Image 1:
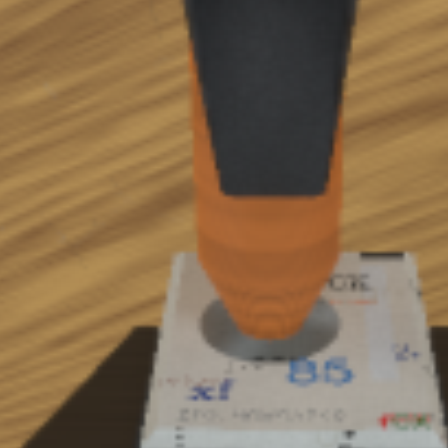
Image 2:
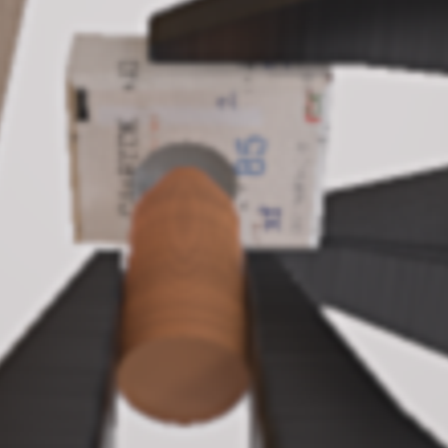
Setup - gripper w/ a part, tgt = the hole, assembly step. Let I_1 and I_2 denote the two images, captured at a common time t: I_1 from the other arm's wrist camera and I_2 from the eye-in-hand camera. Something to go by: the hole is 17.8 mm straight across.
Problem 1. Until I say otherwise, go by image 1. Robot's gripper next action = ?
It's lined up and straight, so guide it straight in.
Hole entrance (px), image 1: (269, 322)
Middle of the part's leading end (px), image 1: (269, 321)
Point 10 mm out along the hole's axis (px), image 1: (269, 255)
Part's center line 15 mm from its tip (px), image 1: (268, 219)
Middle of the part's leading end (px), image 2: (185, 187)
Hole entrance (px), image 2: (185, 186)
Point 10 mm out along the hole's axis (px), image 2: (185, 222)
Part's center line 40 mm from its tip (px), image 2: (183, 353)
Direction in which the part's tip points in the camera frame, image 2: [-0.01, -0.45, 0.89]
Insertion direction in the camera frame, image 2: [-0.01, -0.45, 0.89]
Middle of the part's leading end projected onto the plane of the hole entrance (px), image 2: (185, 186)
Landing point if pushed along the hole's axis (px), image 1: (269, 322)
